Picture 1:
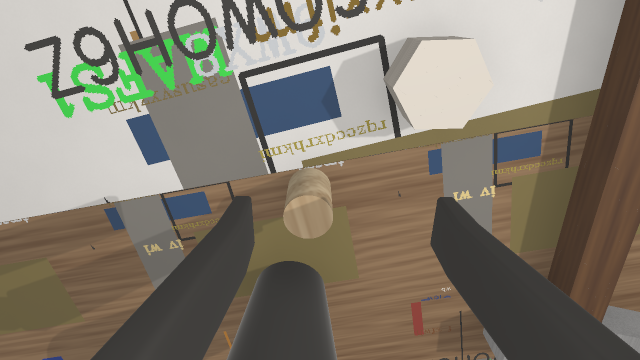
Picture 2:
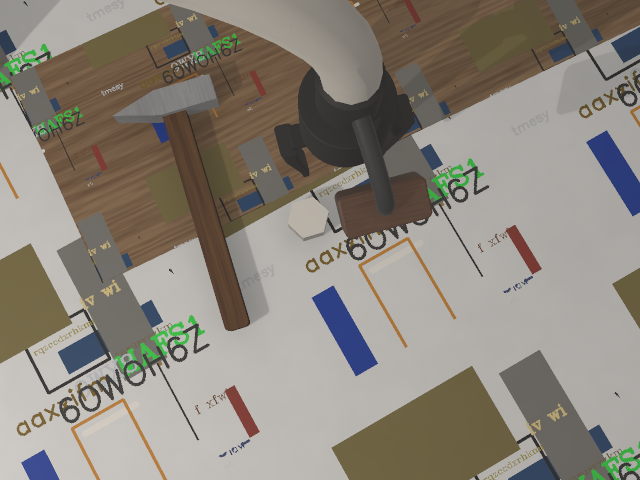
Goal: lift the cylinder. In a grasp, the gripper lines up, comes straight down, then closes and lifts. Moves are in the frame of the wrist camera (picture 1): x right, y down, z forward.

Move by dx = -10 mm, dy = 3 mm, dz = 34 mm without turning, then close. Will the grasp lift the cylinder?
No.
